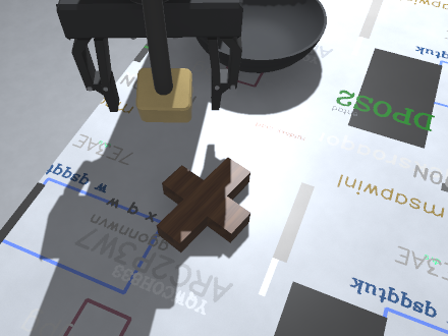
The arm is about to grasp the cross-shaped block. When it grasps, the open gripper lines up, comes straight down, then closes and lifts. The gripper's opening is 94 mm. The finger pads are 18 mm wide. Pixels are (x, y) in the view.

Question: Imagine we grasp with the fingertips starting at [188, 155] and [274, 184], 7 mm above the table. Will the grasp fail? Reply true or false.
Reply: false
